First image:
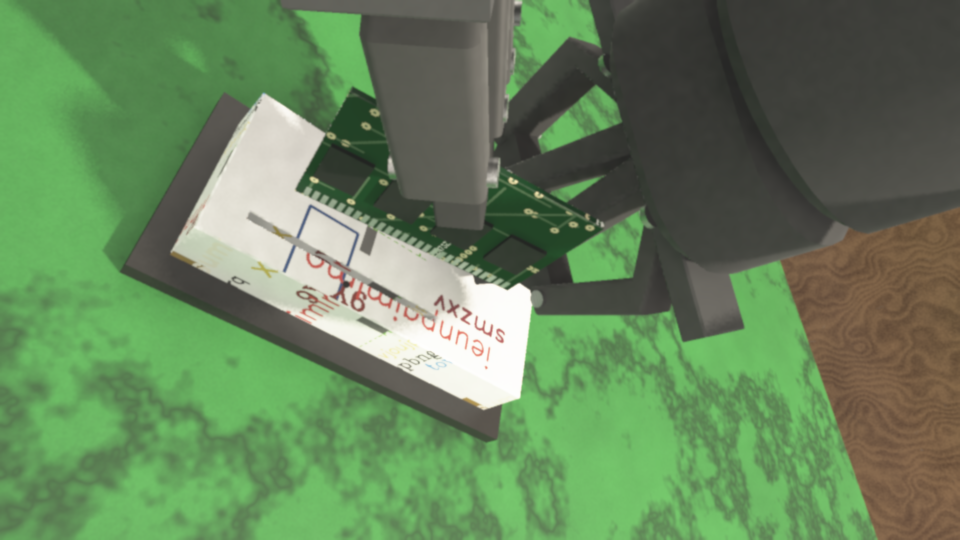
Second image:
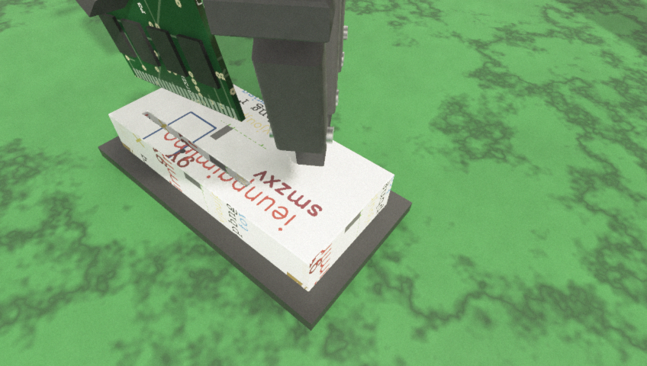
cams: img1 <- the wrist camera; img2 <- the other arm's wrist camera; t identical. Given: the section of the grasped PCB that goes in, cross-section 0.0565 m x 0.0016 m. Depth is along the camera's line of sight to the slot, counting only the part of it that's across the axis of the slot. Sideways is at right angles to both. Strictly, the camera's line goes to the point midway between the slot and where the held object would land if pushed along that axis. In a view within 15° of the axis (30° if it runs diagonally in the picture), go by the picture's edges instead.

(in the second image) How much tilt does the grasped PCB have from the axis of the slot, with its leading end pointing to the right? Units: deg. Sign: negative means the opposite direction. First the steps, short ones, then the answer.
Leading end at (183, 95)
20 mm back along its center line: (152, 32)
If it were straight, that would be at (166, 33)
The difference has a component of 13.1 px to the left
At about 3.9 px/mm, that's 13.1 / 3.9 = 3.4 mm
Its back end leans asin(3.4 / 20) = 10° that way, so its leading end points to the right
=> +10

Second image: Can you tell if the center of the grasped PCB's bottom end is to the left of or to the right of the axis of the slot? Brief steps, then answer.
Leading end at (183, 95), slot at (192, 145)
Gap along the axis ≈ 22.2 mm
Pushed straight in, it lands at (198, 147)
Its miss has a component of 5.2 px to the right
Scale that way ≈ 2.94 px/mm
Offset = 5.2 / 2.94 = 1.8 mm
=> Right

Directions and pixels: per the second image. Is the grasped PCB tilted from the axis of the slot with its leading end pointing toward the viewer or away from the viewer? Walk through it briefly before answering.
Leading end at (183, 95)
20 mm back along its center line: (152, 32)
If it were straight, that would be at (166, 33)
The difference has a component of 4.0 px away from the viewer
At about 1.75 px/mm, that's 4.0 / 1.75 = 2.3 mm
Its back end leans asin(2.3 / 20) = 7° that way, so its leading end points toward the viewer
=> Toward

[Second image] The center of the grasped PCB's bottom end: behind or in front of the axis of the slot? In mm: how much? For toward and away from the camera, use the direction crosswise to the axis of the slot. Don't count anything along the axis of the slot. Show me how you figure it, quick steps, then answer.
The second image: leading end at (183, 95), slot at (192, 145)
The first image: leading end at (407, 241), slot at (350, 271)
Let g be the gap along the axis, d the offset away from the second image's camera, and s the offset to the right in the second image
s ≈ 1.8 mm
In the second image it looks 15.5 mm out along the axis: 0.76 g + 0.65 d - 0.01 s = 15.5
In the first image it looks 2.0 mm across the axis (down is positive): -1.0 d - 0.04 s = 2.0
Solving: g = 22.2 mm, d = -2.1 mm
=> In front, 2.1 mm

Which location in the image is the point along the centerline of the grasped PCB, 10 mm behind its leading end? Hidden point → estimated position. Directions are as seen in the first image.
(425, 224)

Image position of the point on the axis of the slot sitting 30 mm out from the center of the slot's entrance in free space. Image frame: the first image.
(417, 224)

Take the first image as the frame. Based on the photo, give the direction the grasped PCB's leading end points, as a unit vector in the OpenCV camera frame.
[-0.48, 0.36, 0.80]

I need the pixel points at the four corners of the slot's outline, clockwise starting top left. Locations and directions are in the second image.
(142, 113), (147, 111), (250, 182), (245, 186)

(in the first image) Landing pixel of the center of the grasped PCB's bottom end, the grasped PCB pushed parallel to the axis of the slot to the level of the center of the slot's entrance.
(359, 274)

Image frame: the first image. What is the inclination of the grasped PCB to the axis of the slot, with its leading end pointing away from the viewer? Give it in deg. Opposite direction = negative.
+10

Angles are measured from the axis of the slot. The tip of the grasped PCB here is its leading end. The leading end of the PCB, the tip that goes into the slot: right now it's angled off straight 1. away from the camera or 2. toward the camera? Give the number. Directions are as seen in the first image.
1
